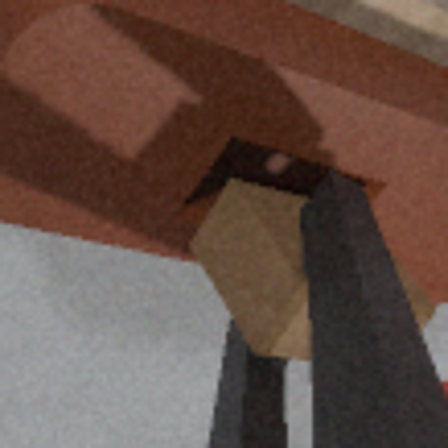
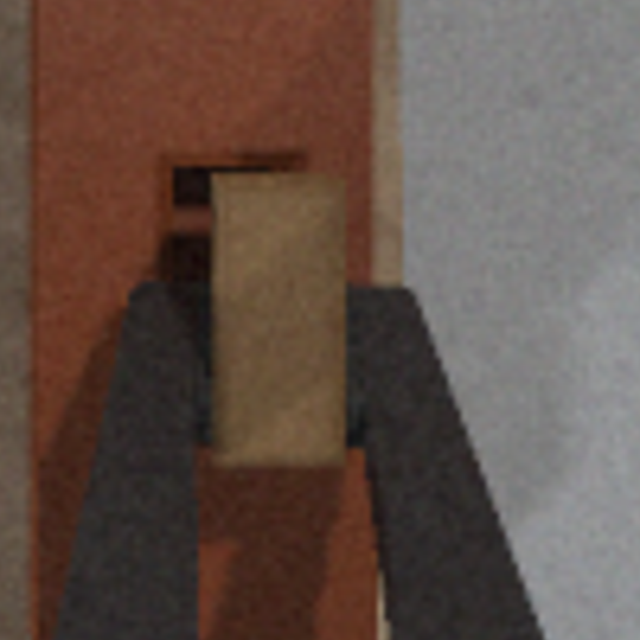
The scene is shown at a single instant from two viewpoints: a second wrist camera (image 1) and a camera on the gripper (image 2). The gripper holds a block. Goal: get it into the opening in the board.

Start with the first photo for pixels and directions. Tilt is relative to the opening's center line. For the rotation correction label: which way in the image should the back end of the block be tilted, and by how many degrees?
Left, 8°

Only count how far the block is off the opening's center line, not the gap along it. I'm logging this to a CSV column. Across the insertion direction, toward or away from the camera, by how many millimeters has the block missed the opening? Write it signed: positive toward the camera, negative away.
-1.6

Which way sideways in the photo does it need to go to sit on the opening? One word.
right

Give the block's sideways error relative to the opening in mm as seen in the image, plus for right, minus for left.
-2.2 mm
